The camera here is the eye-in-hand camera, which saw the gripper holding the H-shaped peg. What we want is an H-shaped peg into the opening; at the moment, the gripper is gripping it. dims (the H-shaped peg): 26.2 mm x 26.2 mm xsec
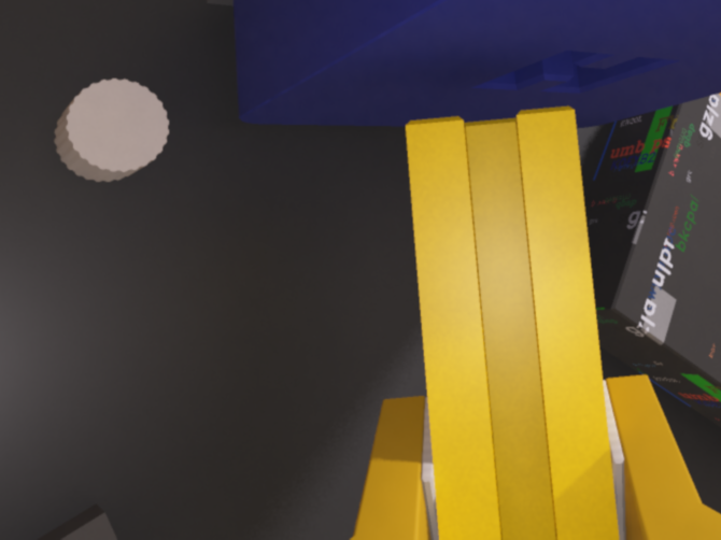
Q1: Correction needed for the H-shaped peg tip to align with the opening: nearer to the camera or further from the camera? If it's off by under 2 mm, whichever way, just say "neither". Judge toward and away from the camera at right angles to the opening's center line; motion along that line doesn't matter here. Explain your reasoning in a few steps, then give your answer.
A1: Tip at (490, 122), opening at (574, 74)
Gap along the axis ≈ 10.2 mm
Pushed straight in, it lands at (484, 64)
Its miss has a component of 19.8 px nearer to the camera
Scale that way ≈ 1.2 px/mm
Offset = 19.8 / 1.2 = 16.5 mm
Final answer: further

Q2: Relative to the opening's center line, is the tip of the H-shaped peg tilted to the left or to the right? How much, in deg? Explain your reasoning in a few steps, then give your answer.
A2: Tip at (490, 122)
50 mm back along its center line: (518, 424)
If it were straight, that would be at (520, 427)
The difference has a component of 2.5 px to the left
At about 6.15 px/mm, that's 2.5 / 6.15 = 0.4 mm
Its back end leans asin(0.4 / 50) = 0° that way
Final answer: 0 degrees

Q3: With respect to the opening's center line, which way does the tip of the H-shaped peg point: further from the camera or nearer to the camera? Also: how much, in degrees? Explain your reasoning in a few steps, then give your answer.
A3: If it were straight, the H-shaped peg would be seen about 81° from end-on
It's seen about 83° from end-on
Its back end leans 83 - 81 = 2° further from the camera, so its tip points nearer to the camera
Final answer: nearer, 2 degrees

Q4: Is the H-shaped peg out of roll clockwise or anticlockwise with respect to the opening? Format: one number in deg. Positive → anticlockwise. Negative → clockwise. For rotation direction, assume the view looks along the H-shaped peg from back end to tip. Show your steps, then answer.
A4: Across its tip, its midline runs from (418, 129) to (562, 115)
Matched to the opening, that would run from (428, 123) to (546, 122)
So it's rolled about 36° anticlockwise
Final answer: 36
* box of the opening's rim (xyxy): [478, 53, 673, 91]
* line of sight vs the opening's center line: 78 degrees
